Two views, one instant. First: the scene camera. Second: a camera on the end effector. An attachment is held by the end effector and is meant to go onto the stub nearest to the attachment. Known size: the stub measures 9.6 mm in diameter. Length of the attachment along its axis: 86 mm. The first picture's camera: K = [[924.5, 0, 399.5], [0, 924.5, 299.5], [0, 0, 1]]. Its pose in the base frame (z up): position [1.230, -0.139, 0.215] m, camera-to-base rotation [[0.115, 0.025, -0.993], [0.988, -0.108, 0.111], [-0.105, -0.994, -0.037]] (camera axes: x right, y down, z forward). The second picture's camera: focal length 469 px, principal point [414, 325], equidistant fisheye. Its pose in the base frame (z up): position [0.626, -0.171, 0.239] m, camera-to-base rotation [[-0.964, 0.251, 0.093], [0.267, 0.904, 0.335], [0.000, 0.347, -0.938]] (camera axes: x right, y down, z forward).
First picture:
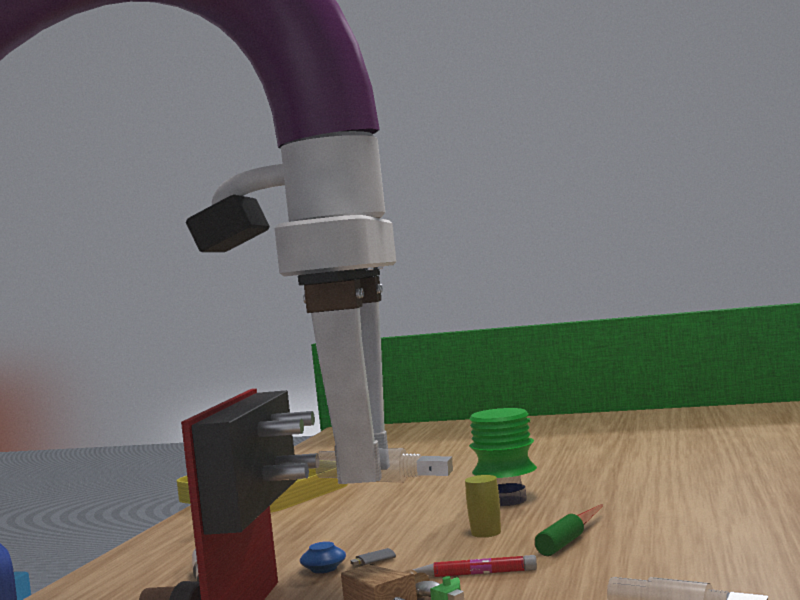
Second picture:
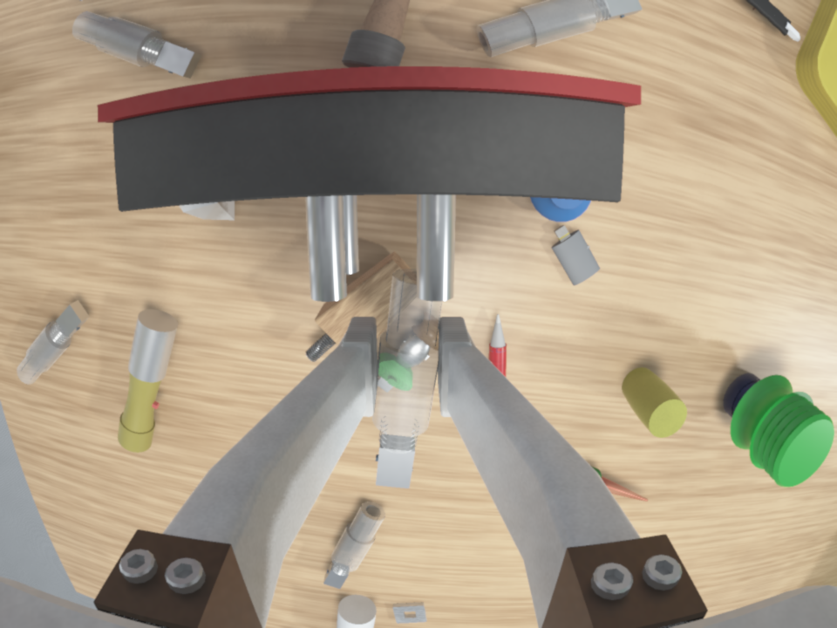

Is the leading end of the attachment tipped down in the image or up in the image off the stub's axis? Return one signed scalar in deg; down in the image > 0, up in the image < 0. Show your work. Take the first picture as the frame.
Leading end at [319, 464]
50 mm back along its center line: [394, 465]
If it were straight, that would be at [396, 458]
The difference has a component of 6.2 px down in the image
At about 1.6 px/mm, that's 6.2 / 1.6 = 3.9 mm
Its back end leans asin(3.9 / 50) = 4° that way, so its leading end points up in the image
So: -4
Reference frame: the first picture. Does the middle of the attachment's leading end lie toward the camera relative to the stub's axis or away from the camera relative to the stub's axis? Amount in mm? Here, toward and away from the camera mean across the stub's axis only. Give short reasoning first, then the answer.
The first picture: leading end at [319, 464], stub at [317, 460]
The second picture: leading end at [419, 276], stub at [431, 270]
Let g be the gap along the axis, d the offset away from the first picture's camera, and s the offset downward in the first picture
s ≈ 2.5 mm
In the first picture it looks 1.4 mm out along the axis: 0.97 g + 0.26 d = 1.4
In the second picture it looks -3.9 mm across the axis (right is positive): 0.97 d - 0.24 s = -3.9
Solving: g = 2.4 mm, d = -3.4 mm
So: 3.4 mm toward
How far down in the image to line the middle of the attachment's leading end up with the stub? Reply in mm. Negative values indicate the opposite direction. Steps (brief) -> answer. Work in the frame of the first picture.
Leading end at [319, 464], stub at [317, 460]
Gap along the axis ≈ 2.4 mm
Pushed straight on, it lands at [316, 464]
Its miss has a component of 3.9 px down in the image
Scale that way ≈ 1.57 px/mm
Offset = 3.9 / 1.57 = 2.5 mm
So: -2.5
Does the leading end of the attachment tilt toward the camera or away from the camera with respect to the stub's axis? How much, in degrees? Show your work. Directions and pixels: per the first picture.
If it were straight, the attachment would be seen about 75° from end-on
It's seen about 69° from end-on
Its back end leans 75 - 69 = 6° toward the camera, so its leading end points away from the camera
So: 6 deg away
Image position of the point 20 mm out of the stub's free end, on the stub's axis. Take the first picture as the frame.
[347, 458]
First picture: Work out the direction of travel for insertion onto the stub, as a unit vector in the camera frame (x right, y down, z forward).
[-0.98, 0.10, 0.16]
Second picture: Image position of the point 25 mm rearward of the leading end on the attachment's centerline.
[410, 346]
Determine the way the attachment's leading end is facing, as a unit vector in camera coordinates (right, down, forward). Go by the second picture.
[0.12, -0.91, -0.40]
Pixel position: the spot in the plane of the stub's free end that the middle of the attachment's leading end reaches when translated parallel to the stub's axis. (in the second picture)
[419, 269]
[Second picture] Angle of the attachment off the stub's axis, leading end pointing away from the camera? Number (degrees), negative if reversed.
-3
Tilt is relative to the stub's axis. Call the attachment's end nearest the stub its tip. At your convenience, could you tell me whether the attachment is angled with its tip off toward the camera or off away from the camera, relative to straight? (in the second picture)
Toward
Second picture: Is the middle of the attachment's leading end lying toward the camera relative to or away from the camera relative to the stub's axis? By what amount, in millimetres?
1.7 mm away
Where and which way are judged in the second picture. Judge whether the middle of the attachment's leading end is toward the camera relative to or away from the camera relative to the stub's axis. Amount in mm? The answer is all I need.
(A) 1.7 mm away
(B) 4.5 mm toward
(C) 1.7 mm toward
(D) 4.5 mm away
A
